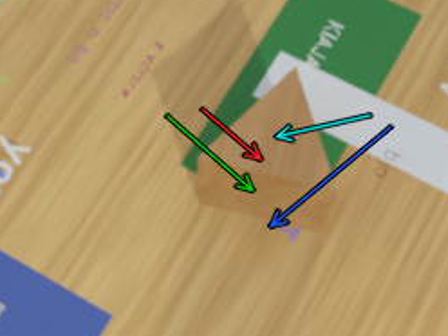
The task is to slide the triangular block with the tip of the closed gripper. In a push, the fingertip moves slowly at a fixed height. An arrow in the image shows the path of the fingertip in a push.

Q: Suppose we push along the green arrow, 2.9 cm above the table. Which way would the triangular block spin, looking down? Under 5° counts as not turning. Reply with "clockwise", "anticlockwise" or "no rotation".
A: anticlockwise
